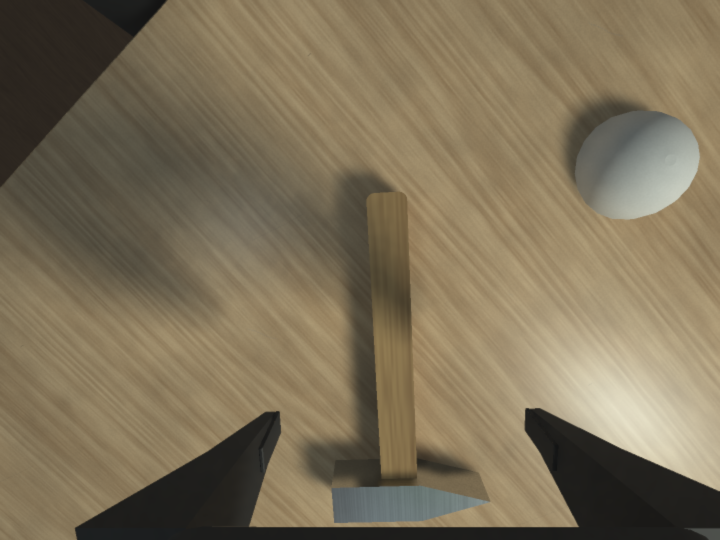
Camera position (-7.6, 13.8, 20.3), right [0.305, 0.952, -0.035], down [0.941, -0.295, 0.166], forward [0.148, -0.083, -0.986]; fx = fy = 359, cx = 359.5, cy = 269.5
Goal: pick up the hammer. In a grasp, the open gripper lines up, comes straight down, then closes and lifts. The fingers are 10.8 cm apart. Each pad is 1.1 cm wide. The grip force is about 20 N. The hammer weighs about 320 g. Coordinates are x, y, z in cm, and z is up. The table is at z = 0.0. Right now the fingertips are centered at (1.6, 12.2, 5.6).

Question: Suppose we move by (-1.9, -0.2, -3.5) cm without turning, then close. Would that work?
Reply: No

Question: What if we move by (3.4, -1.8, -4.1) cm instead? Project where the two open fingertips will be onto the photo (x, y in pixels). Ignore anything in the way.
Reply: (289, 439) and (477, 437)

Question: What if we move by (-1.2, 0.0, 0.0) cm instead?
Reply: (271, 397) and (517, 393)
